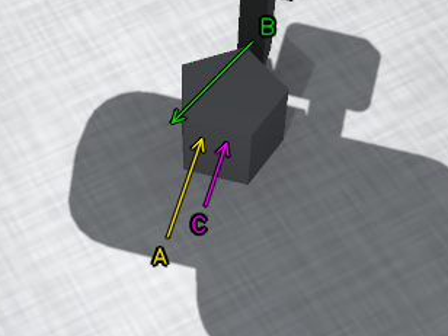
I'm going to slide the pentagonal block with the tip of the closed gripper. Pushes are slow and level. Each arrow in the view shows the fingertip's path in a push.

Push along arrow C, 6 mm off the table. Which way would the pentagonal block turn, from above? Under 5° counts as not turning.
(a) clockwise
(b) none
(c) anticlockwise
b

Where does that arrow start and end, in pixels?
From [205, 205] to [226, 143]
